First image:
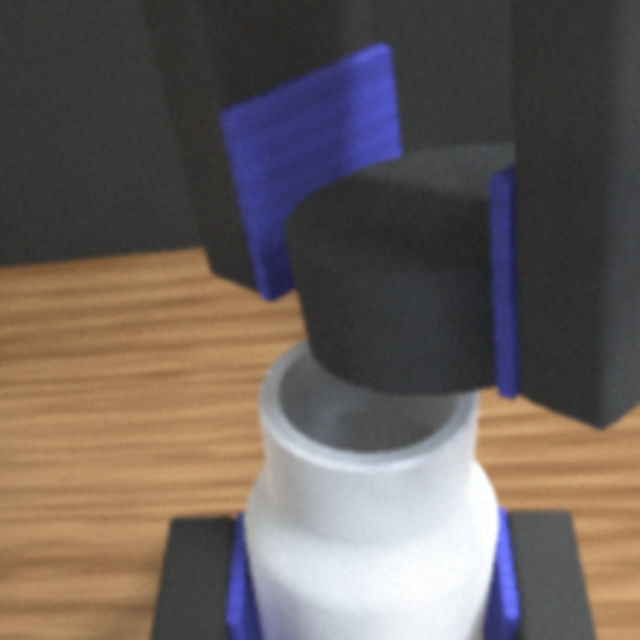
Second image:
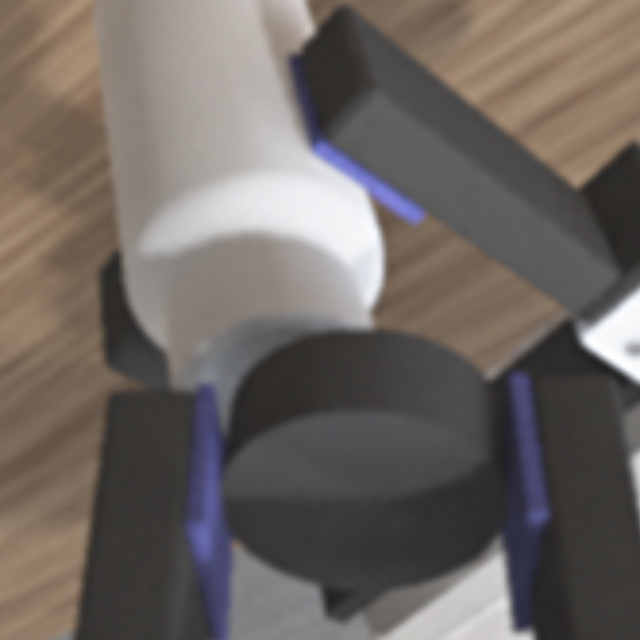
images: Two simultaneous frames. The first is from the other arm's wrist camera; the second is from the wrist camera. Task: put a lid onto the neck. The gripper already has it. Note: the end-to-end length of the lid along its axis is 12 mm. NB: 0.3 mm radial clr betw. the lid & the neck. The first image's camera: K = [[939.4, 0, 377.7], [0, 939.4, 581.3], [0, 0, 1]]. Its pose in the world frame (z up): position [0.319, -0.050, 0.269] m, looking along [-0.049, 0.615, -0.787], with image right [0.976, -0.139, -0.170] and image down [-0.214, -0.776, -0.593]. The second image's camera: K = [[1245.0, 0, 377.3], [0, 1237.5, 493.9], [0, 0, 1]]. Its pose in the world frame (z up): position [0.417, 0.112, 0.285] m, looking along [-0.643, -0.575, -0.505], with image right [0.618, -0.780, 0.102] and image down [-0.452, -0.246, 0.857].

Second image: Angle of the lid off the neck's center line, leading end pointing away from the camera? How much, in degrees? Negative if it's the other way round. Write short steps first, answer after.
If it were straight, the lid would be seen about 50° from end-on
It's seen about 48° from end-on
Its rear end leans 50 - 48 = 2° toward the camera, so its leading end points away from the camera
So: 2

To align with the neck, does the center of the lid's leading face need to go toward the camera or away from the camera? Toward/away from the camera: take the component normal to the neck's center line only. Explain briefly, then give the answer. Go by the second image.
The second image: leading end at (366, 425), neck at (281, 391)
The first image: leading end at (454, 317), neck at (368, 390)
Let g be the gap along the axis, d the offset away from the second image's camera, and s the offset to the right in the second image
s ≈ 8.8 mm
In the second image it looks 5.8 mm out along the axis: 0.73 g + 0.68 d - 0.03 s = 5.8
In the first image it looks 7.4 mm out along the axis: 0.76 g - 0.5 d - 0.4 s = 7.4
Solving: g = 11.9 mm, d = -3.8 mm
So: Away

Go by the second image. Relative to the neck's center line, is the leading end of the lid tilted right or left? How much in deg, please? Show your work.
Leading end at (366, 425)
10 mm back along its center line: (364, 492)
If it were straight, that would be at (384, 491)
The difference has a component of 19.7 px left
At about 9.09 px/mm, that's 19.7 / 9.09 = 2.2 mm
Its rear end leans asin(2.2 / 10) = 13° that way, so its leading end points right
So: Right, 13°
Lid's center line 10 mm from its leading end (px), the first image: (444, 225)
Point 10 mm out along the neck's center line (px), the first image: (367, 319)
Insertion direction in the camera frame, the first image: [0.01, 0.62, 0.78]
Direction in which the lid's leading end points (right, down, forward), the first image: [0.15, 0.73, 0.66]
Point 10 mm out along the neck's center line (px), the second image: (295, 451)
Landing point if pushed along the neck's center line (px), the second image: (347, 353)
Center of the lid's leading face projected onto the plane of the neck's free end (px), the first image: (448, 403)

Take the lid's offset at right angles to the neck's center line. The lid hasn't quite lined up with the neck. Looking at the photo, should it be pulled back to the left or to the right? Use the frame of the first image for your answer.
It should be pulled back to the left.

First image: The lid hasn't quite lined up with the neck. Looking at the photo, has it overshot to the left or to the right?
It has overshot to the right.

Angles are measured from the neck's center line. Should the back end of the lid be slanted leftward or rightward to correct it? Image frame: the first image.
It should be slanted rightward.

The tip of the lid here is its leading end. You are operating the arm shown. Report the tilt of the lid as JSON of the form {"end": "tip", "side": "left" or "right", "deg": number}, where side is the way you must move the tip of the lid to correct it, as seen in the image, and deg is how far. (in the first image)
{"end": "tip", "side": "left", "deg": 9}
